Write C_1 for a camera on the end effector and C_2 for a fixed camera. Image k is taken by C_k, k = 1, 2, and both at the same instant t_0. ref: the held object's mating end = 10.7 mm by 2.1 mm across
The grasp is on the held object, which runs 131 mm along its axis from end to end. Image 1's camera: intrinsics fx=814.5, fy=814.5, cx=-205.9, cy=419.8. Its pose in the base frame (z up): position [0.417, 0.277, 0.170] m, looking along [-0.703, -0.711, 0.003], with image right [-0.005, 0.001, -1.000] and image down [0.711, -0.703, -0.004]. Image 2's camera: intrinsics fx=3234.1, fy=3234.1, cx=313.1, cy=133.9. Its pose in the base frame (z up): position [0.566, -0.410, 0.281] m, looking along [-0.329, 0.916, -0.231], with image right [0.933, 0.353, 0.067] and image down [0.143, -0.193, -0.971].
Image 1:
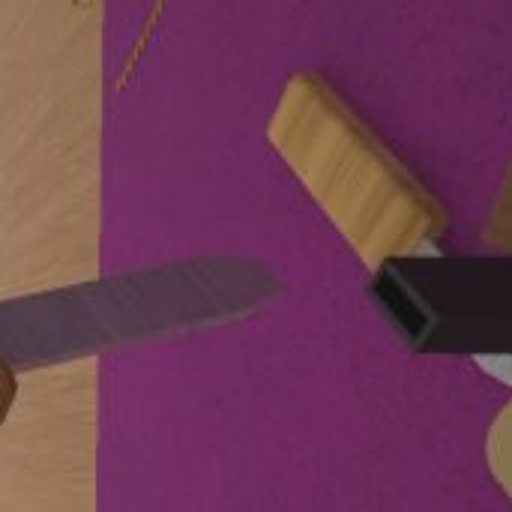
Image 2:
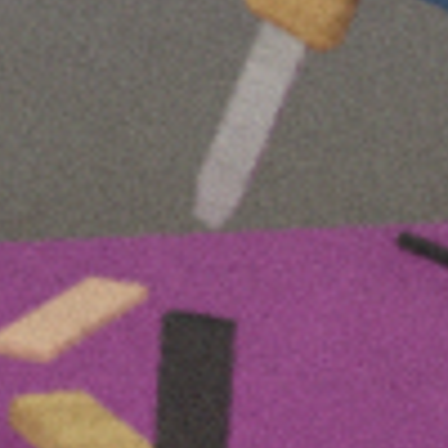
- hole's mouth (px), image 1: (399, 303)
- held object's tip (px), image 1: (270, 275)
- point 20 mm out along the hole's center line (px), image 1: (261, 303)
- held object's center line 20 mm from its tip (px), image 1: (152, 303)
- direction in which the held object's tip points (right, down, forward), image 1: [0.94, -0.23, 0.23]
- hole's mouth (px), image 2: (199, 317)
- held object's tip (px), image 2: (207, 222)
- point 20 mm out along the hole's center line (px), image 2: (204, 227)
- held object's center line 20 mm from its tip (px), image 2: (241, 140)
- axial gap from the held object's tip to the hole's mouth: 20.0 mm
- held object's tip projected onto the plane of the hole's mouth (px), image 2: (201, 312)
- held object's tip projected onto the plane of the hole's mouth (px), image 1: (410, 276)
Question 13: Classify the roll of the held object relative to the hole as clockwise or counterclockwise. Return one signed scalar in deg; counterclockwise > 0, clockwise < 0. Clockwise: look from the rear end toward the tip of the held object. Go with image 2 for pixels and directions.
-8
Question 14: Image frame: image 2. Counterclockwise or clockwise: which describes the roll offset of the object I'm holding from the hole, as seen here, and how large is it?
Clockwise, 8°.
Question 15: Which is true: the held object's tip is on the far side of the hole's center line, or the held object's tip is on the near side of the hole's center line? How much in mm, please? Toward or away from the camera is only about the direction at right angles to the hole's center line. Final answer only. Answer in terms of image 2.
4.1 mm to the far side
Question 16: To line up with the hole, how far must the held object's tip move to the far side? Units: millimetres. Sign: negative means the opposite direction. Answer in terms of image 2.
-4.1
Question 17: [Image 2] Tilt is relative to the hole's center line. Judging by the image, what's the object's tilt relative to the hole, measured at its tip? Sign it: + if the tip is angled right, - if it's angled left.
-18°
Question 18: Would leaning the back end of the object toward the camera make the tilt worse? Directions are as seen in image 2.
Yes
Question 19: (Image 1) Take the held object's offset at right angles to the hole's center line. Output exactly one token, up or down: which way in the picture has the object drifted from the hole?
up
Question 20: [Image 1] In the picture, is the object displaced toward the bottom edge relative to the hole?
No
